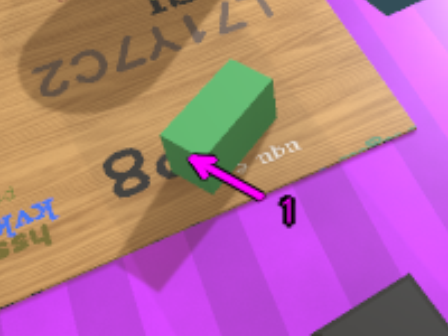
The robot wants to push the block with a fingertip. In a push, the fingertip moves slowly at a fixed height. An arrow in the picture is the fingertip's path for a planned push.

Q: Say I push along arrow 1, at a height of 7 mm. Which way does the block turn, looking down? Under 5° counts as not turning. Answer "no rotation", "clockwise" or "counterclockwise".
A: clockwise
